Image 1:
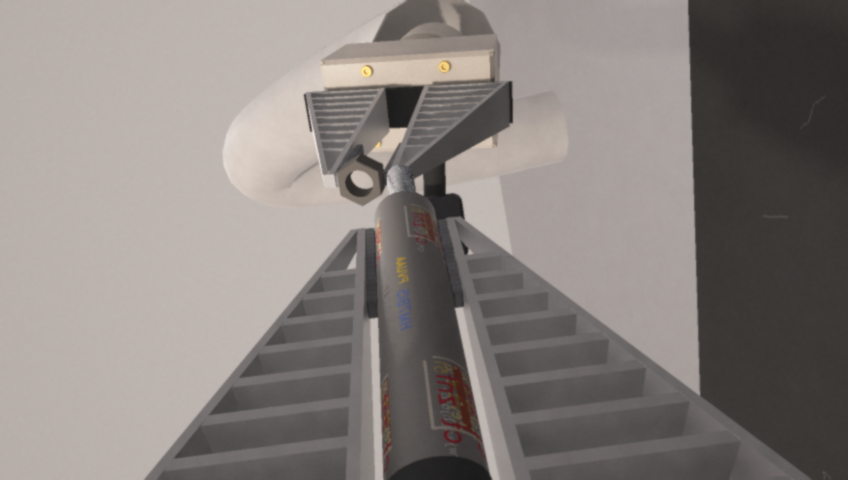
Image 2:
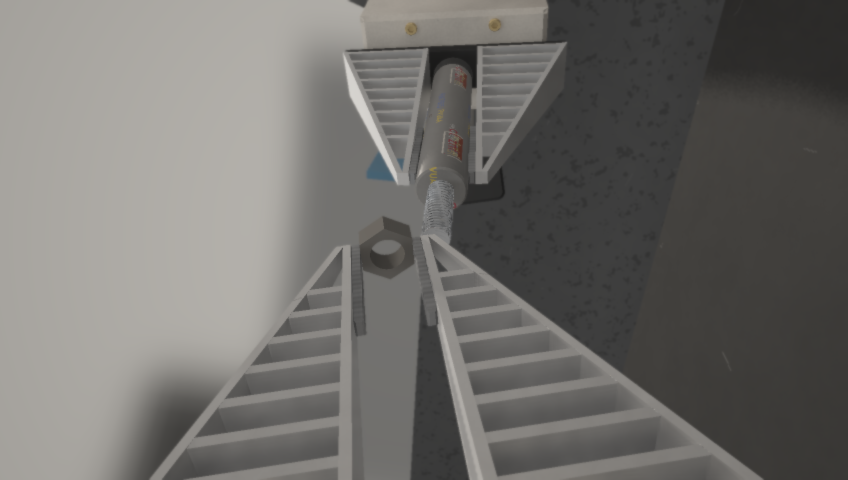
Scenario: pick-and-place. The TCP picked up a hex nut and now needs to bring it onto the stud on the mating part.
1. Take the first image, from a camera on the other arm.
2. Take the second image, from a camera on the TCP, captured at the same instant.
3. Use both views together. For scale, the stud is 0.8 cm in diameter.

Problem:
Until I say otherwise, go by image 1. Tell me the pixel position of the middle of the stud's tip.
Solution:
(400, 176)

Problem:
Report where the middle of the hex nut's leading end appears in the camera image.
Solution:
(359, 184)

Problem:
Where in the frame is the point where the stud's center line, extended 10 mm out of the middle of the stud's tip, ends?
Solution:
(398, 161)

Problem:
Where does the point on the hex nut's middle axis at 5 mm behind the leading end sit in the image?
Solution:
(362, 178)

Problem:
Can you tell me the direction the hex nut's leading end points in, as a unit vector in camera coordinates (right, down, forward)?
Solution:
[-0.13, 0.45, -0.88]

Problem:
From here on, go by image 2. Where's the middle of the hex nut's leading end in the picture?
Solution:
(385, 240)

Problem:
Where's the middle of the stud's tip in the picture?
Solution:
(435, 239)

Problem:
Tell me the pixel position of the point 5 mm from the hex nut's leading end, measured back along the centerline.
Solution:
(386, 250)

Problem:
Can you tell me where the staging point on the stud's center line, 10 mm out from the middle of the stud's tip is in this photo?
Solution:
(432, 264)

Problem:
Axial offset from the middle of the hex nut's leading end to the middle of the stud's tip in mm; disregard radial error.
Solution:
3.5 mm

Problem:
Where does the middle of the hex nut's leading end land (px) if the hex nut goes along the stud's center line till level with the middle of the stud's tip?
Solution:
(387, 232)

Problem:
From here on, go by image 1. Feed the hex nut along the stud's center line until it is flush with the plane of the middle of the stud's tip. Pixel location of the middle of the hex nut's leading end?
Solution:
(359, 189)

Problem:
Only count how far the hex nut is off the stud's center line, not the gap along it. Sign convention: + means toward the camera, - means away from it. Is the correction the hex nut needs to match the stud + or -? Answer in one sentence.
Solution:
The correction is +.

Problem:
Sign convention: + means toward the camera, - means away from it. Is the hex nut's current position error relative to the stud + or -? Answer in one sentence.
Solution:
The error is -.

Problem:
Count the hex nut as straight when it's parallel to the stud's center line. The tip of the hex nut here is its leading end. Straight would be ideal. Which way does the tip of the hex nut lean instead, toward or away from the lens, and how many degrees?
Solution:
Toward the lens, 5°

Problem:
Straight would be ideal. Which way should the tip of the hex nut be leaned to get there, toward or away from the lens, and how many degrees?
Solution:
Away from the lens, 5°

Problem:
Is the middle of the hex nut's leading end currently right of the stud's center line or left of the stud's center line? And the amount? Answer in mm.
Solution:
left, 12.2 mm

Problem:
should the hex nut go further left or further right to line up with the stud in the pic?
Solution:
further right

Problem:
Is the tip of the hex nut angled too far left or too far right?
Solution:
Too far left

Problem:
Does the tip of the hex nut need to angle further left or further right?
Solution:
Further right
